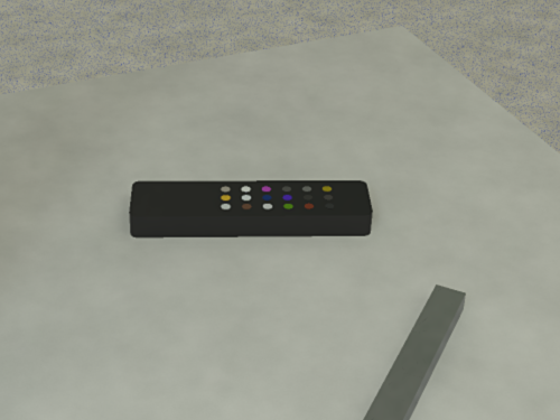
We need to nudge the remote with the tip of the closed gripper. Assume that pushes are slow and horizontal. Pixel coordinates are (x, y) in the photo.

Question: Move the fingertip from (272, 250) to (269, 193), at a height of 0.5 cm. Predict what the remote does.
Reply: It slides, and turns counterclockwise by about 35° (seen from above).

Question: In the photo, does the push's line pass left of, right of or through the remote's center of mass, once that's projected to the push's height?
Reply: Right of it
